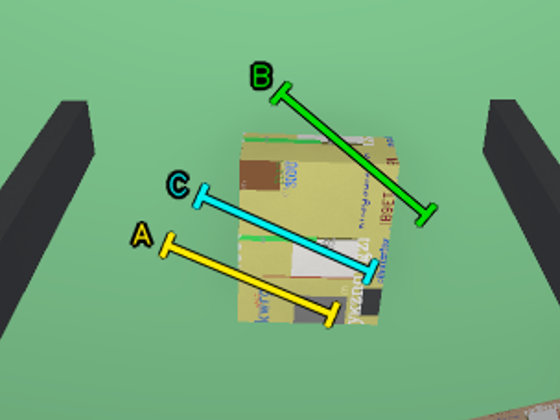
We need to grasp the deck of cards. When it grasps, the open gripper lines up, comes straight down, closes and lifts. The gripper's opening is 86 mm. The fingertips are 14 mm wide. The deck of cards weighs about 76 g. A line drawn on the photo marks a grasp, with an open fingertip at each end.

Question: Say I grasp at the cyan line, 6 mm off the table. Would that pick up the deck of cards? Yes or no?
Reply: No
